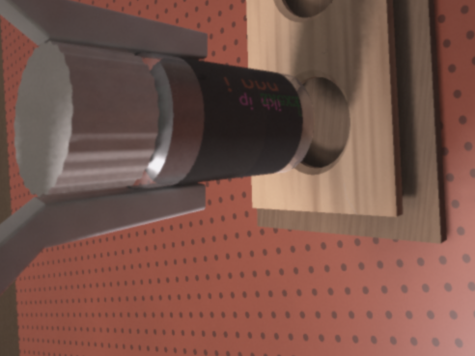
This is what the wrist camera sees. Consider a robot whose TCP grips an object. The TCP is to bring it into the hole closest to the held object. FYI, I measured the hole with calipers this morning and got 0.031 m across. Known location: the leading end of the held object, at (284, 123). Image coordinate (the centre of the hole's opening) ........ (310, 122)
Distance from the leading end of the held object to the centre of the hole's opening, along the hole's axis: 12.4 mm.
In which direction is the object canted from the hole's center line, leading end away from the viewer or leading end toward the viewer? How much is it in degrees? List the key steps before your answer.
If it were straight, the object would be seen about 50° from end-on
It's seen about 52° from end-on
Its rear end leans 52 - 50 = 2° away from the viewer, so its leading end points toward the viewer
Final answer: toward, 2°

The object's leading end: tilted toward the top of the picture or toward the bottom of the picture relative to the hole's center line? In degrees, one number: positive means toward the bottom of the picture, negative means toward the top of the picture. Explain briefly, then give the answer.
Leading end at (284, 123)
50 mm back along its center line: (45, 118)
If it were straight, that would be at (47, 124)
The difference has a component of 6.4 px toward the top of the picture
At about 5.57 px/mm, that's 6.4 / 5.57 = 1.1 mm
Its rear end leans asin(1.1 / 50) = 1° that way, so its leading end points toward the bottom of the picture
Final answer: +1

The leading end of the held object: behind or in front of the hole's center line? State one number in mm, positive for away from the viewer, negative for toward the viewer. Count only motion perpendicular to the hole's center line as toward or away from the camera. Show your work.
Leading end at (284, 123), hole at (310, 122)
Gap along the axis ≈ 12.4 mm
Pushed straight in, it lands at (316, 122)
Its miss has a component of 5.7 px toward the viewer
Scale that way ≈ 2.21 px/mm
Offset = 5.7 / 2.21 = 2.6 mm
Final answer: -2.6

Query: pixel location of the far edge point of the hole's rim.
(278, 122)

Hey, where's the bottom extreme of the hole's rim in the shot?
(310, 168)

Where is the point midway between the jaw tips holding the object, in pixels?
(195, 120)

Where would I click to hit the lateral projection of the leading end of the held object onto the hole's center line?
(278, 122)
